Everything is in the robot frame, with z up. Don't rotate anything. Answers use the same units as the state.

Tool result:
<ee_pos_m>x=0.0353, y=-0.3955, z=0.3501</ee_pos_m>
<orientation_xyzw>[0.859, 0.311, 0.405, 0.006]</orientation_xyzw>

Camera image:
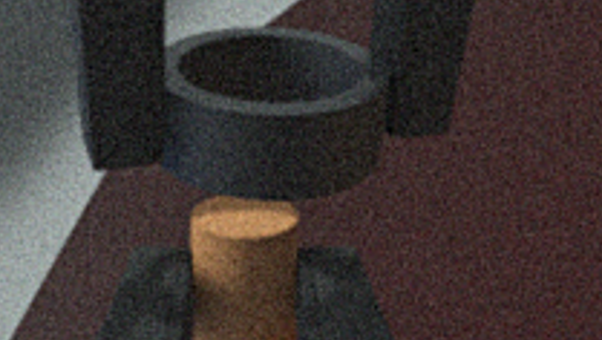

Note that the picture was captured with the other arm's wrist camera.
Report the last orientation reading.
[0.859, 0.311, 0.405, 0.006]
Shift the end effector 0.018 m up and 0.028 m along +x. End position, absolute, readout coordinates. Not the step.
x=0.0633, y=-0.3955, z=0.3681
